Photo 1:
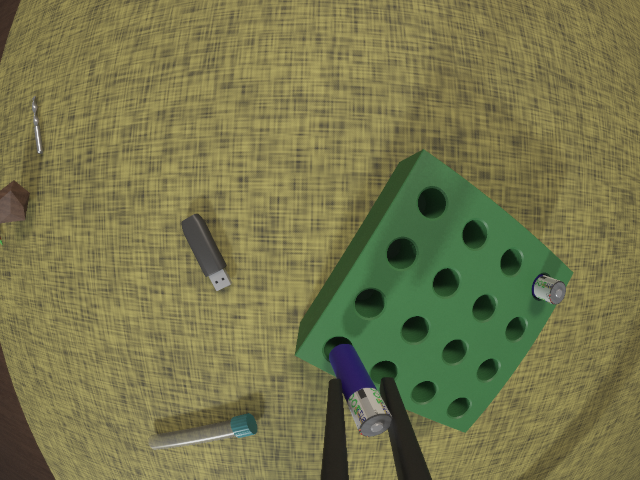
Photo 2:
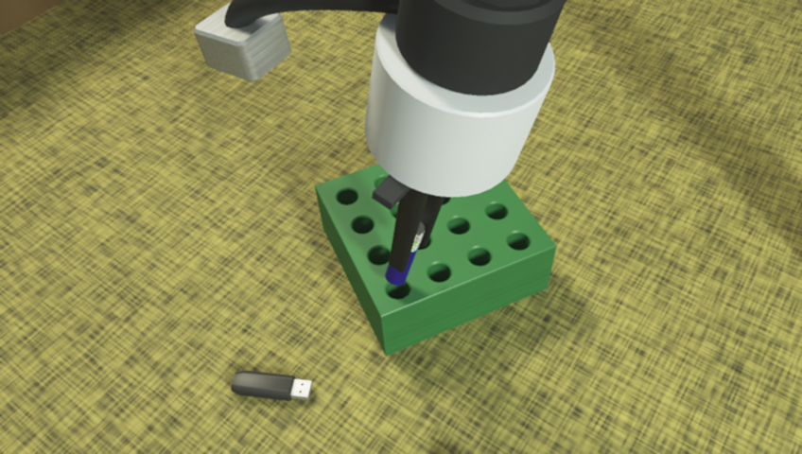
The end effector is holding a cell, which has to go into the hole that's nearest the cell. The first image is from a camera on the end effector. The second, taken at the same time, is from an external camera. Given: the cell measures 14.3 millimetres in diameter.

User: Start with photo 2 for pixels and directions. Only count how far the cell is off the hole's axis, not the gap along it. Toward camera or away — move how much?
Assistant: 2.3 mm toward the camera.
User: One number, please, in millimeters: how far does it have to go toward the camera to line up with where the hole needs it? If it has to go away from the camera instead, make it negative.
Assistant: +2.3 mm
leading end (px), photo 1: (342, 354)
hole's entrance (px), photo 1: (338, 350)
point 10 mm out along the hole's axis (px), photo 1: (339, 358)
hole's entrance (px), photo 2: (397, 288)
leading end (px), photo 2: (395, 277)
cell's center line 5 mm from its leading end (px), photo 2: (397, 272)
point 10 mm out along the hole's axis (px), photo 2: (397, 279)
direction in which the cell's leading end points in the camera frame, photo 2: [-0.23, 0.68, 0.70]
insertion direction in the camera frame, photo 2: [0.04, 0.64, 0.76]
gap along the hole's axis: 9.6 mm
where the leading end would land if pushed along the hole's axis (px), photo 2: (396, 285)
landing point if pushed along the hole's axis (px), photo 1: (341, 346)
